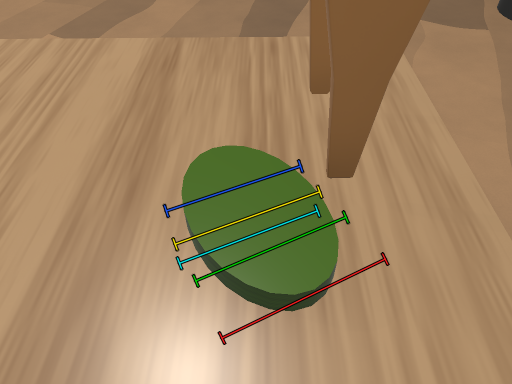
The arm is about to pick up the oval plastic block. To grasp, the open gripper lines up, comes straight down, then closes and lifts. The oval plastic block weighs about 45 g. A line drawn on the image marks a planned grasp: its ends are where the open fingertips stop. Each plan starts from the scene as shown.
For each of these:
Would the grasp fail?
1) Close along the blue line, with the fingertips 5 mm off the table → No
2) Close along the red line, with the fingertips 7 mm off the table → Yes
